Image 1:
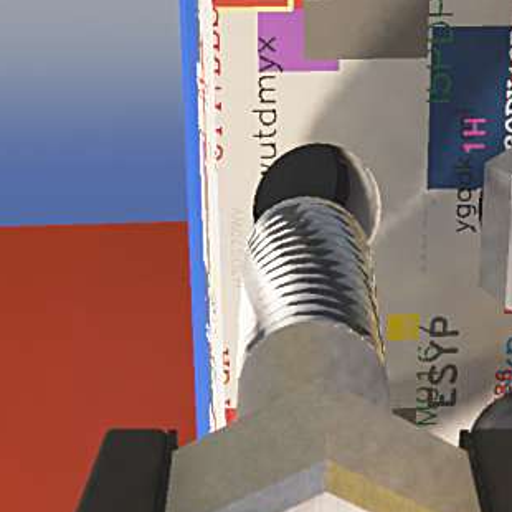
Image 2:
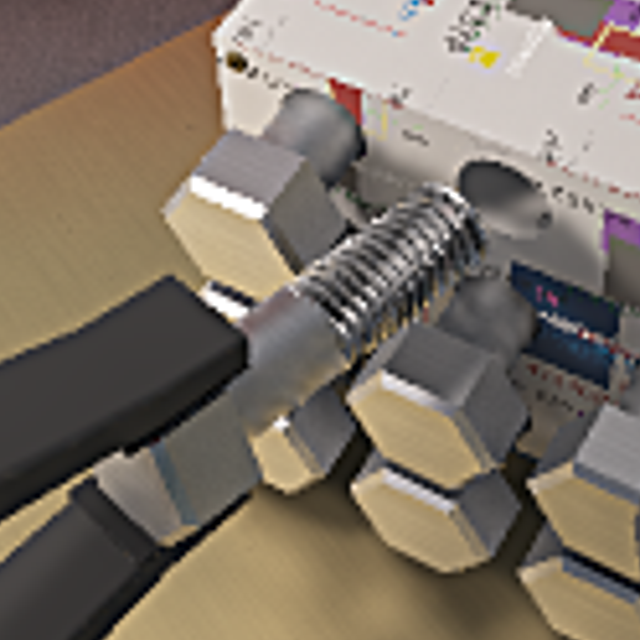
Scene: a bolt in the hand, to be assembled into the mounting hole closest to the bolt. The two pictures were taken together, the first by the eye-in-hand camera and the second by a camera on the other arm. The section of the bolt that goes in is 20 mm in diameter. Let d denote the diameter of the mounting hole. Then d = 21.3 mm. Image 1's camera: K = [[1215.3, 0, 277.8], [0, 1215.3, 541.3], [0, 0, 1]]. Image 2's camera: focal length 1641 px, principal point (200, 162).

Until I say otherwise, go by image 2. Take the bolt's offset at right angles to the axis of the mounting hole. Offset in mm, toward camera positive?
1.6 mm
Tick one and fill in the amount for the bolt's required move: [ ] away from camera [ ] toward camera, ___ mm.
Away from camera, 1.6 mm
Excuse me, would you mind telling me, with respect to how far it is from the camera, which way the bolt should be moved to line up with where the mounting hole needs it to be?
Farther from the camera
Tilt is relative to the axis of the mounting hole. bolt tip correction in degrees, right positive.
-16
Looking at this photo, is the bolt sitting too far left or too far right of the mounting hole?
It's sitting too far left.
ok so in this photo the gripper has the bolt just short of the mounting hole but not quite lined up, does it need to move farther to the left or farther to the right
farther to the right
